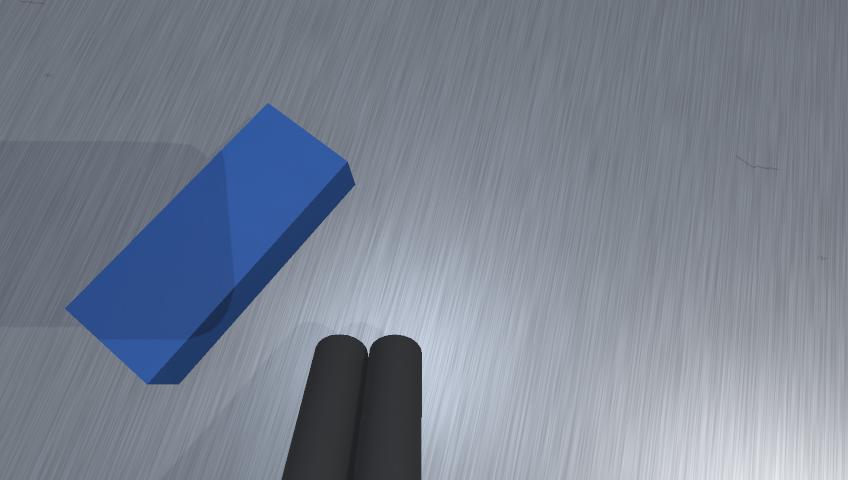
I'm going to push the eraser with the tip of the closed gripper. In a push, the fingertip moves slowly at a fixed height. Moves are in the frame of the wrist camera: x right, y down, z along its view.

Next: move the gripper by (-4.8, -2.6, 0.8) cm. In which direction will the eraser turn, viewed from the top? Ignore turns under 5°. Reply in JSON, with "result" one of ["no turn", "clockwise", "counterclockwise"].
{"result": "clockwise"}
